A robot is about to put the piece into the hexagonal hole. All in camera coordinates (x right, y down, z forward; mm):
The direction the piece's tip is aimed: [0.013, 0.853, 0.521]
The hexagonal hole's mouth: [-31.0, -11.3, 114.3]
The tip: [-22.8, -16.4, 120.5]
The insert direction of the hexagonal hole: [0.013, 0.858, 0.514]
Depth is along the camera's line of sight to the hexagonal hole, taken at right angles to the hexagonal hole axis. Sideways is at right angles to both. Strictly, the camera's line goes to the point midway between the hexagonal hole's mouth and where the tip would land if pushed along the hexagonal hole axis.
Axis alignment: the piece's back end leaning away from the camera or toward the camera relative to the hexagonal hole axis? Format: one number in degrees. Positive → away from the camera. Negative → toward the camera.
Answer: 0
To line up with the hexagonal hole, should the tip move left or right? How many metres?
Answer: left, 0.0099 m
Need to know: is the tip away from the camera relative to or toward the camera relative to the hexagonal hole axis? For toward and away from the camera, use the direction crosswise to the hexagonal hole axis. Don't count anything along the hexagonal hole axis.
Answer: away
